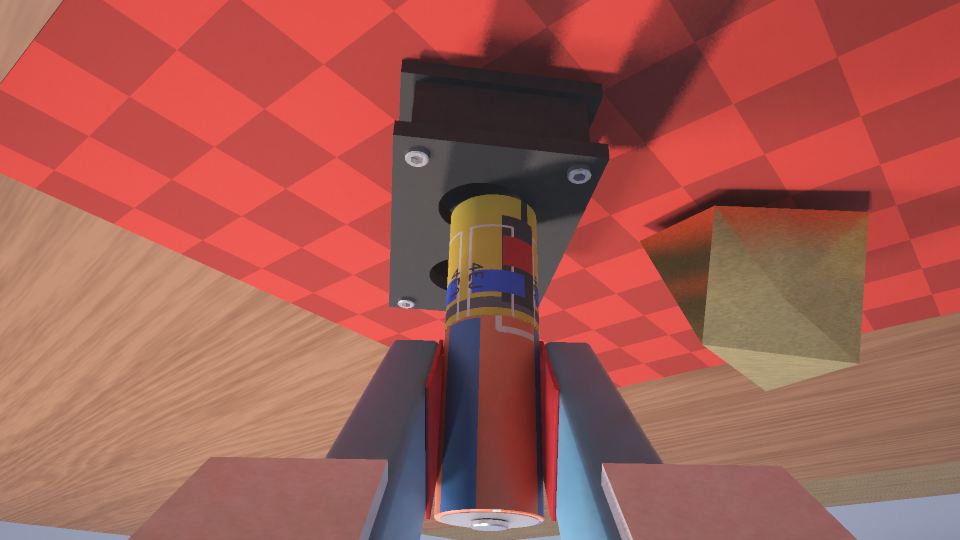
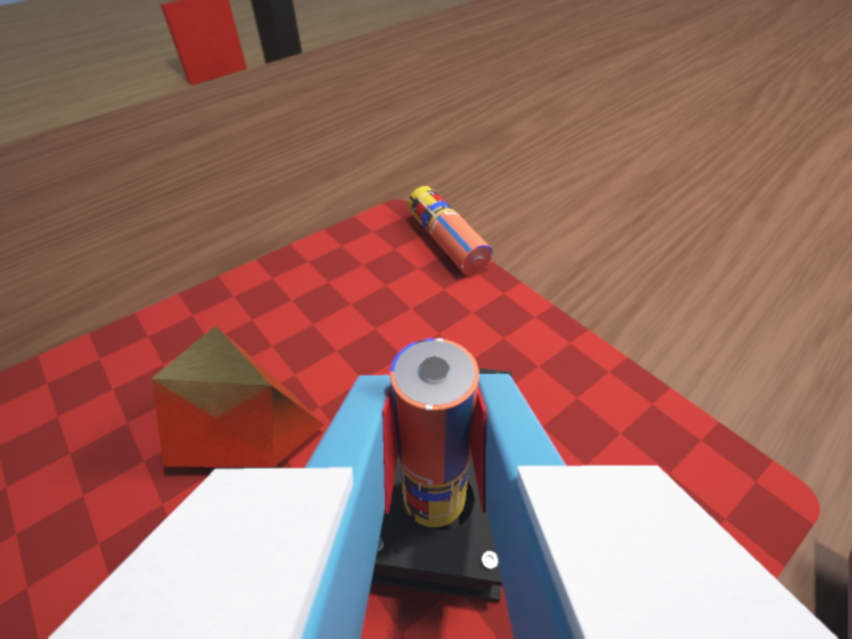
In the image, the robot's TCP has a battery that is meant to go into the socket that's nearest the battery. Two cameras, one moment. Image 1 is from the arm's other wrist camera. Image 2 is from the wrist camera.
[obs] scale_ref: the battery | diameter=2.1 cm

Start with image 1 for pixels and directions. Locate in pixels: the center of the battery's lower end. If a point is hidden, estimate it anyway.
[493, 219]

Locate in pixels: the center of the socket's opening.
[481, 209]

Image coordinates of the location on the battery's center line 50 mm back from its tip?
[490, 417]

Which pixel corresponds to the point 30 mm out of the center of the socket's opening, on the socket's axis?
[478, 317]

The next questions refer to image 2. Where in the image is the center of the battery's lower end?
[434, 496]

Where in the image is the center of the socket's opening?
[443, 498]

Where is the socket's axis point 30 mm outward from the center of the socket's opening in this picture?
[444, 456]

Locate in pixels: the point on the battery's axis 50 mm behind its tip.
[434, 416]

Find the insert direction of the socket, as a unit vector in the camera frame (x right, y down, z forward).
[0.01, 0.69, 0.73]

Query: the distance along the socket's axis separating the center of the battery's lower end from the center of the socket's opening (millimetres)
3 mm

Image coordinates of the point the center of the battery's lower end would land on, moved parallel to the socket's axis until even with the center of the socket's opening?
[434, 500]

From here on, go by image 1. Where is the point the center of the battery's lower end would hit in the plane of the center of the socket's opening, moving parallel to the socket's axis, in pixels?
[493, 208]

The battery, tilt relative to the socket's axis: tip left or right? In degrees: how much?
0°
